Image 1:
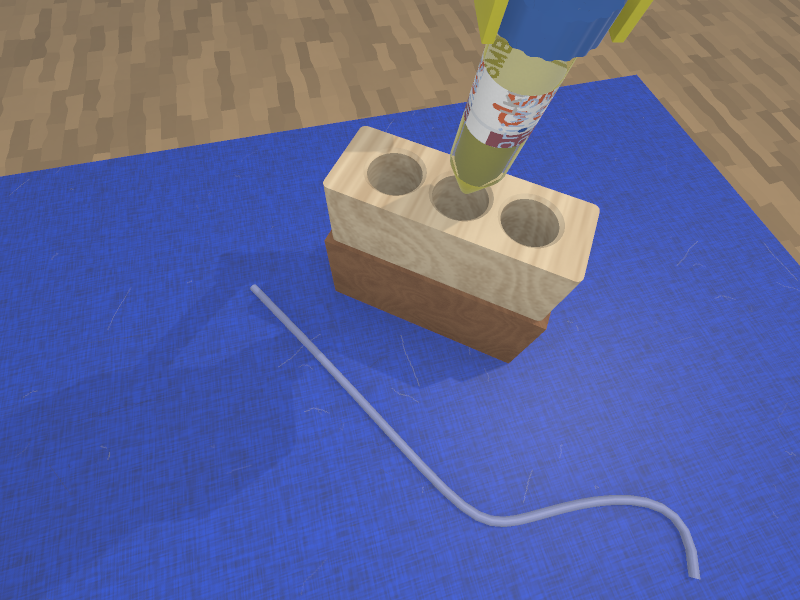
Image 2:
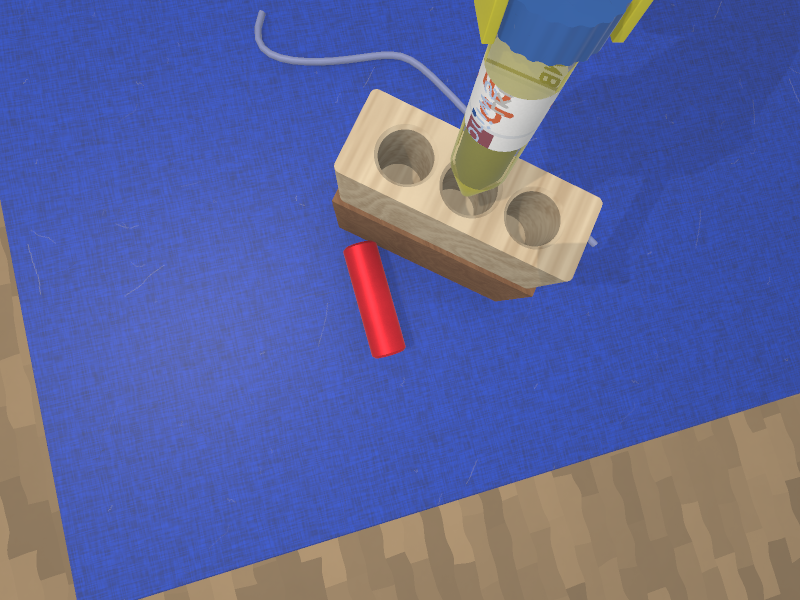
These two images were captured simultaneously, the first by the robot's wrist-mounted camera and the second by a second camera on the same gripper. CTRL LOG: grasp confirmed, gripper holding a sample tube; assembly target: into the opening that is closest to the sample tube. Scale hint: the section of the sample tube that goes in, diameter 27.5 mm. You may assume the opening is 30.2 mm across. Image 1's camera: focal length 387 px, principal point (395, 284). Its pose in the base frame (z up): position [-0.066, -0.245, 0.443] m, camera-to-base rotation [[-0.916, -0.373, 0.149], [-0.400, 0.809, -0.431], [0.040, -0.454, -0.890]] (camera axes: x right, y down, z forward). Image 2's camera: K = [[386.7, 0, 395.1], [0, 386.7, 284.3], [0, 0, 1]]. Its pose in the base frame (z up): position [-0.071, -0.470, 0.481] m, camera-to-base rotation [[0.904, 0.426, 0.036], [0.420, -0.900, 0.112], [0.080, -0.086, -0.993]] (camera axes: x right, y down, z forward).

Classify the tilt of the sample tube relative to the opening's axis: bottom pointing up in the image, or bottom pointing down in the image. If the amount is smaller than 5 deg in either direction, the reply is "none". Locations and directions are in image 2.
down
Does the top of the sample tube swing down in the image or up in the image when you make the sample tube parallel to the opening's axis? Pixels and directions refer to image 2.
down
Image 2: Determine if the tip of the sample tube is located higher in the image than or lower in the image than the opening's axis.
lower
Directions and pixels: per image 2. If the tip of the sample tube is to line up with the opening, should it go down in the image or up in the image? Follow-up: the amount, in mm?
up, 2.9 mm
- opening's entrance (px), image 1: (461, 194)
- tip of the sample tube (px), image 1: (466, 188)
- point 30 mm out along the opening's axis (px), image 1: (473, 150)
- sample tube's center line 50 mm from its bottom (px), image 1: (496, 123)
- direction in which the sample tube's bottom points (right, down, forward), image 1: [-0.06, 0.28, 0.96]
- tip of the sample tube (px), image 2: (467, 190)
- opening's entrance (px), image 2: (471, 186)
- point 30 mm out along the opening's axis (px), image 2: (489, 164)
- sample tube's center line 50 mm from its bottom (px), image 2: (497, 126)
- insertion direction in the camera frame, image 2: [-0.08, 0.09, 0.99]
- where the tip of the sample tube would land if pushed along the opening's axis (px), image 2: (466, 191)
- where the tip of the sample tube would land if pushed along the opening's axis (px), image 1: (465, 190)
